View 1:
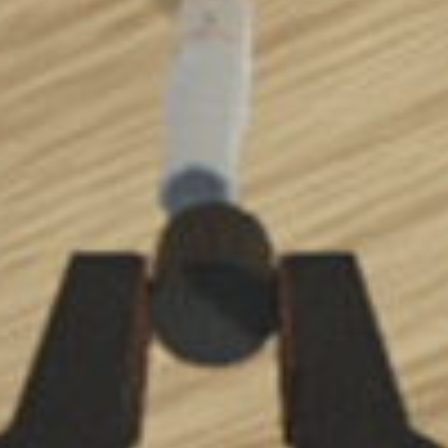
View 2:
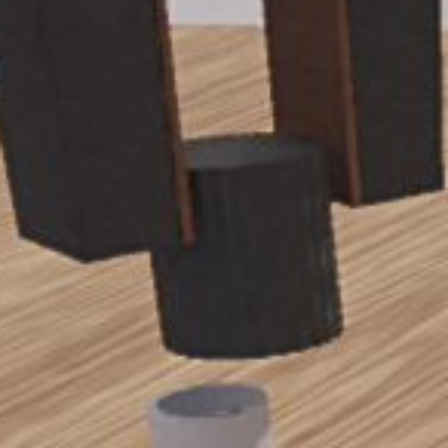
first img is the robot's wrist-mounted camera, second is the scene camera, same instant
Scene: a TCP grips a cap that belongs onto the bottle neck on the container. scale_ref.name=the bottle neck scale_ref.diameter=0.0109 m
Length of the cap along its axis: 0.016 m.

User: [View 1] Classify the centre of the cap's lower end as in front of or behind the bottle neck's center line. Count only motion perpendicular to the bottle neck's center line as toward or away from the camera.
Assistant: Behind
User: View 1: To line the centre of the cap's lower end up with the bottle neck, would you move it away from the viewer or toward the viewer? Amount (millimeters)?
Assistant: Toward, 5.0 mm
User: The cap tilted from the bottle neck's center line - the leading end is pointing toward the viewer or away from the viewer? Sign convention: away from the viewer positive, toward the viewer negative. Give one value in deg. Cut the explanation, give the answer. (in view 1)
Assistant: 1
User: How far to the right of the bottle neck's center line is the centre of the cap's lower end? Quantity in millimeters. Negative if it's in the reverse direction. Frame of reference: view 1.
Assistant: 3.2
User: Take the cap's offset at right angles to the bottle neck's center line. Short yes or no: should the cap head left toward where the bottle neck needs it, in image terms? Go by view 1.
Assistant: Yes
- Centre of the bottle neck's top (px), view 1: [195, 197]
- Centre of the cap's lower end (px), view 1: [213, 252]
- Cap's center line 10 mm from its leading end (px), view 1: [213, 290]
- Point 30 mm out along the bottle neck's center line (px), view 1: [182, 315]
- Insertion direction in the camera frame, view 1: [0.02, -0.35, 0.94]
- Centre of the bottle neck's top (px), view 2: [206, 399]
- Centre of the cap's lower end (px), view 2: [253, 336]
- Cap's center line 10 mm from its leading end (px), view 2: [239, 222]
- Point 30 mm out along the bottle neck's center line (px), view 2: [155, 58]
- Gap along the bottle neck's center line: 6.2 mm
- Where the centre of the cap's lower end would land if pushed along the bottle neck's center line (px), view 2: [263, 403]
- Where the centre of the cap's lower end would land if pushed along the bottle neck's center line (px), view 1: [215, 231]
